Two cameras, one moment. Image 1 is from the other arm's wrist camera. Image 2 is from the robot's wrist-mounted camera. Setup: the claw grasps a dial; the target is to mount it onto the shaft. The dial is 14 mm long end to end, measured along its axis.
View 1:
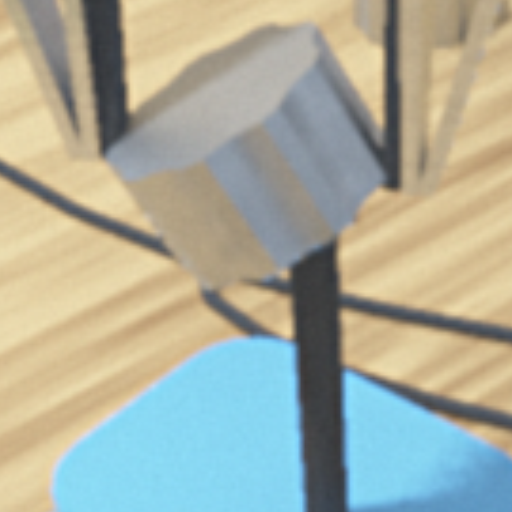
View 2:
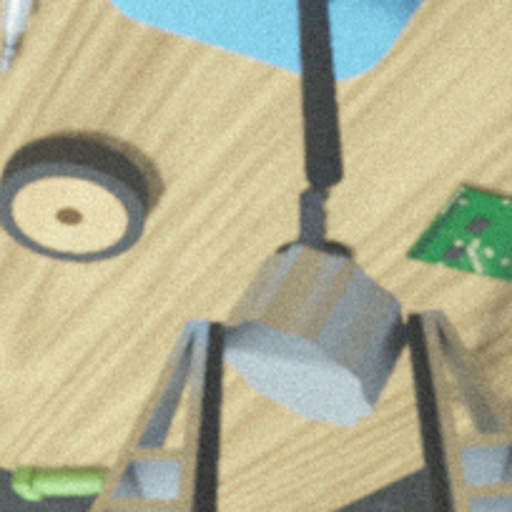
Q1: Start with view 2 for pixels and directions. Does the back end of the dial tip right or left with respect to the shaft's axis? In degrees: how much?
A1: 29° left
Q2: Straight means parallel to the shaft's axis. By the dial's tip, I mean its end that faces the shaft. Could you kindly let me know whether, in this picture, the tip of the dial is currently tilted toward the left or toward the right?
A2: The tip is tilted toward the right.
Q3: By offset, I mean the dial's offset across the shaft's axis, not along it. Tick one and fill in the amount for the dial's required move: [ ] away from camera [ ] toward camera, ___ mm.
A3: Toward camera, 13.6 mm
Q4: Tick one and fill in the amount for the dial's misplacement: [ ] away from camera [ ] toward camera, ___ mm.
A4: Away from camera, 13.6 mm
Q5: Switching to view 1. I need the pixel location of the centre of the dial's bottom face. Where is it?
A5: (287, 209)
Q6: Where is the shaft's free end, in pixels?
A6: (312, 239)
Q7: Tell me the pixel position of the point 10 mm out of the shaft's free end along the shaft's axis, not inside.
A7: (308, 164)
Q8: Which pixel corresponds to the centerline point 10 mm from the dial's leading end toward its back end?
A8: (235, 132)
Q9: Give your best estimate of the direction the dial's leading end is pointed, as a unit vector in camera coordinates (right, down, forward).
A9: [0.48, 0.65, 0.59]
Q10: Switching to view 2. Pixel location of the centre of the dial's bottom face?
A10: (336, 301)
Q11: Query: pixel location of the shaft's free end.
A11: (324, 175)
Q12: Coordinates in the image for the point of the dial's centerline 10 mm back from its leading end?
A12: (306, 352)
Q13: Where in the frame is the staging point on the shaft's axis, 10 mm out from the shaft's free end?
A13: (327, 227)
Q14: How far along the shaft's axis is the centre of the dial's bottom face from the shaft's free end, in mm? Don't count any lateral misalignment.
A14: 13.5 mm
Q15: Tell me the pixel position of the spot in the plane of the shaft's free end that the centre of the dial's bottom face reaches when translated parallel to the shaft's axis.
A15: (331, 231)
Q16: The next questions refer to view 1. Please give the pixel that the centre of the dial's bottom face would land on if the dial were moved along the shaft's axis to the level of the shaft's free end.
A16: (294, 313)
